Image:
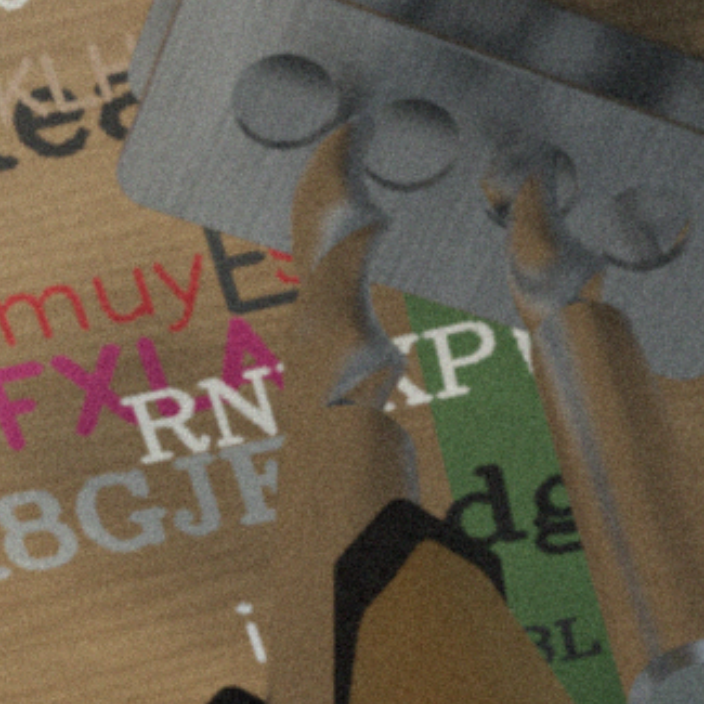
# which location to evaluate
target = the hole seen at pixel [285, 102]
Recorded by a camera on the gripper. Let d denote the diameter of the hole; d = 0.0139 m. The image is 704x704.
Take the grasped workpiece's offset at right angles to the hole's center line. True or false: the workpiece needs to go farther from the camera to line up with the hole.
False
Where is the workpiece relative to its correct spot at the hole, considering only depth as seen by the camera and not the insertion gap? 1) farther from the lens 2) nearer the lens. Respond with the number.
1
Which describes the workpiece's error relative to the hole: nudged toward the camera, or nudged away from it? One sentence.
It's nudged away from the camera.
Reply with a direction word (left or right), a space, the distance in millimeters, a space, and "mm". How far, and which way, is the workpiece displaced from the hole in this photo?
right 7 mm
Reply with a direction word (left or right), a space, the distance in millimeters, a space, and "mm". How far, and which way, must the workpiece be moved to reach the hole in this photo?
left 7 mm
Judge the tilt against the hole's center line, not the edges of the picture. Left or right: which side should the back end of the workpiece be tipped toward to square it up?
Right
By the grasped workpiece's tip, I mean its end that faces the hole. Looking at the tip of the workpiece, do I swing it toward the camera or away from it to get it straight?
Toward
